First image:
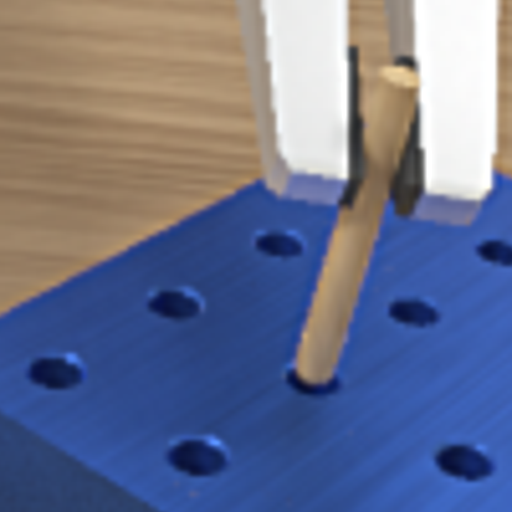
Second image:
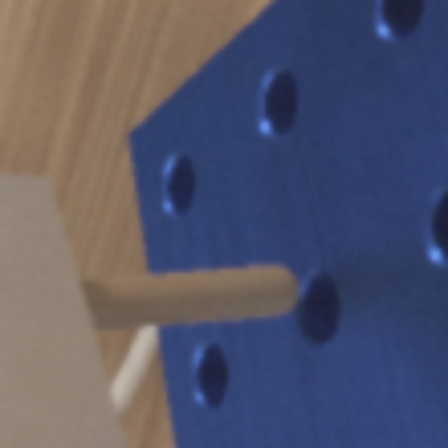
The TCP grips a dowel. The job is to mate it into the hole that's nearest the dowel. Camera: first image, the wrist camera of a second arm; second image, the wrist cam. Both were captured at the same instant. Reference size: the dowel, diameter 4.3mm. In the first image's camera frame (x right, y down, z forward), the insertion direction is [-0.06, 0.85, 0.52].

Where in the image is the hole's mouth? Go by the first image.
(313, 377)

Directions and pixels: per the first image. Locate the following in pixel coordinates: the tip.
(310, 379)

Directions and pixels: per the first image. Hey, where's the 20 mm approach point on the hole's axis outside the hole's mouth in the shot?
(340, 217)

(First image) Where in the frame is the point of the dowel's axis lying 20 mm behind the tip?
(359, 219)

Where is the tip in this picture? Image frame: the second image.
(295, 289)

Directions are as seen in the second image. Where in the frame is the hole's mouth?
(317, 308)

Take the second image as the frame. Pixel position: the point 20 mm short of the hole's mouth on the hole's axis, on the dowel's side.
(110, 302)

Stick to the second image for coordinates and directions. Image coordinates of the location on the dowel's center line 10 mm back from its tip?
(192, 297)

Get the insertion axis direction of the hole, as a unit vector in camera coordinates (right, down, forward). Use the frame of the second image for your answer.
[0.92, 0.08, 0.39]

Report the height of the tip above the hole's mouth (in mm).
1.3 mm

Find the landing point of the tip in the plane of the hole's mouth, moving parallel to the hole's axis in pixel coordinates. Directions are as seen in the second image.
(307, 289)

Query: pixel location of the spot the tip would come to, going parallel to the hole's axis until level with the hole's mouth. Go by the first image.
(309, 388)

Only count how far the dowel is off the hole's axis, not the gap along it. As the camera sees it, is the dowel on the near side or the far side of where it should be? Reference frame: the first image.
the near side

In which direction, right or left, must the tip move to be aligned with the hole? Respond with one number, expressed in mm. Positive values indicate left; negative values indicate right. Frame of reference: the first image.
-0.3

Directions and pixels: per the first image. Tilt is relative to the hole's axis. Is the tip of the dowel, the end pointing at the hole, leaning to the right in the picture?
No

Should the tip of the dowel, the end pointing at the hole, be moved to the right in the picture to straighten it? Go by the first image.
Yes

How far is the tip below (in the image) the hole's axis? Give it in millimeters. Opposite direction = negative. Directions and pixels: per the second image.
-1.6
